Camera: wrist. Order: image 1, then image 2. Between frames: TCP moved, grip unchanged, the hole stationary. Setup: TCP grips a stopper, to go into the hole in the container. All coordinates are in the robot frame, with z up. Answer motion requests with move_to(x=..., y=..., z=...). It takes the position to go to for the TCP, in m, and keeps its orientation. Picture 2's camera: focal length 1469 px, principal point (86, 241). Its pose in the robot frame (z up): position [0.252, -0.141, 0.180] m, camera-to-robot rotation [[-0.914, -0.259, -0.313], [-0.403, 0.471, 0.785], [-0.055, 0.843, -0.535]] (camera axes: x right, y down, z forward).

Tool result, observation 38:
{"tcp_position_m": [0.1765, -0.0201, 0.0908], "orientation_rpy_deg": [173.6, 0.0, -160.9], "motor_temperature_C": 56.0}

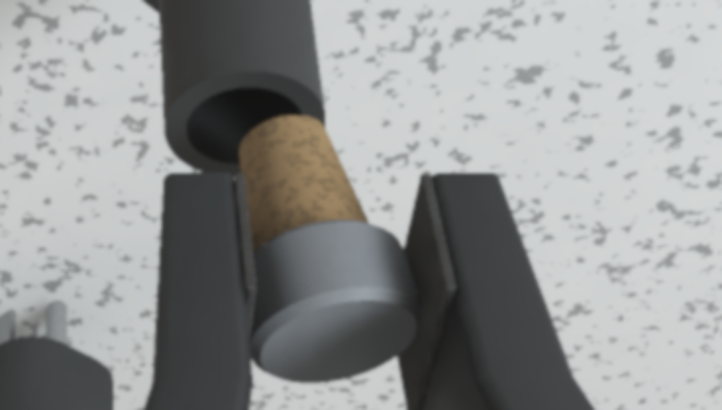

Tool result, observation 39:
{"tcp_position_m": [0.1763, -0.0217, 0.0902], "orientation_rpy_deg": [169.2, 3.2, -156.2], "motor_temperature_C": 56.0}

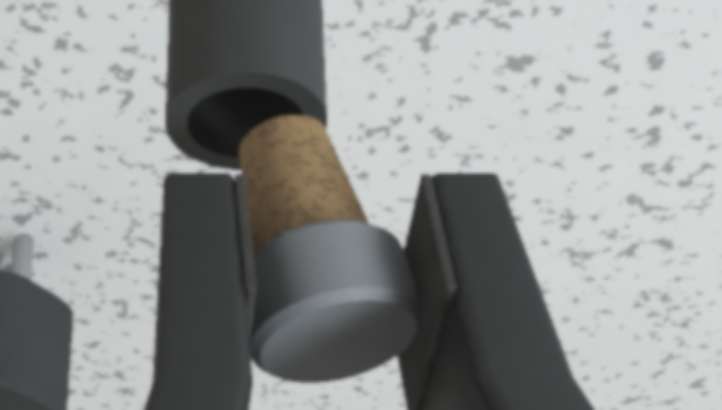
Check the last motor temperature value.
56.0 C
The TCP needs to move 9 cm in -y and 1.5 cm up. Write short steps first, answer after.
Now at [0.1763, -0.0217, 0.0902]
Move by [0.0000, -0.0900, 0.0150]
x: 0.1763 + 0.0000 = 0.1763
y: -0.0217 - 0.0900 = -0.1117
z: 0.0902 + 0.0150 = 0.1052
=> move_to(x=0.1763, y=-0.1117, z=0.1052)
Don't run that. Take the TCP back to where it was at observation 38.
move_to(x=0.1765, y=-0.0201, z=0.0908)
